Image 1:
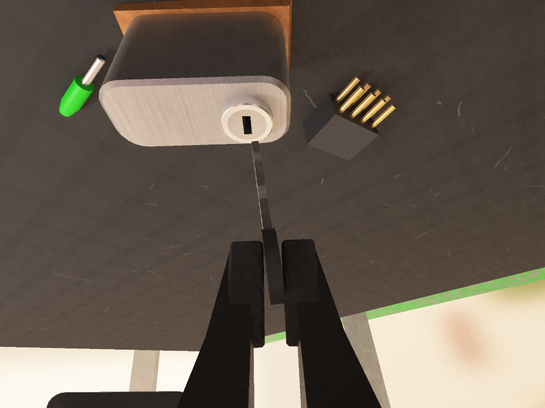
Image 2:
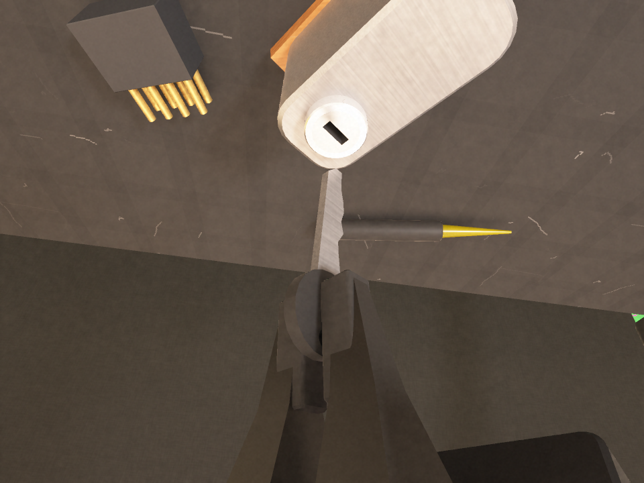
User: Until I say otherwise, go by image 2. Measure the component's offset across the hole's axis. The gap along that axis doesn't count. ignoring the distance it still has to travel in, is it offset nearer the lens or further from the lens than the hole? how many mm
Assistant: further from the lens, 4.3 mm

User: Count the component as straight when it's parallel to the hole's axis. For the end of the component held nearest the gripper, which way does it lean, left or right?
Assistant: left

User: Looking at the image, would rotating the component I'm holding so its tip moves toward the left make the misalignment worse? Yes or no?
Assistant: No

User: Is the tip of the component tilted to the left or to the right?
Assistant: The tip is tilted to the right.

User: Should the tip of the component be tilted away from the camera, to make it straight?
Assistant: Yes

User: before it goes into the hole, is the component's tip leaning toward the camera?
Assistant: yes

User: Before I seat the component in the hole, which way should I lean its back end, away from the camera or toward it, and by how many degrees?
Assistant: Toward the camera, by 3.9 degrees.
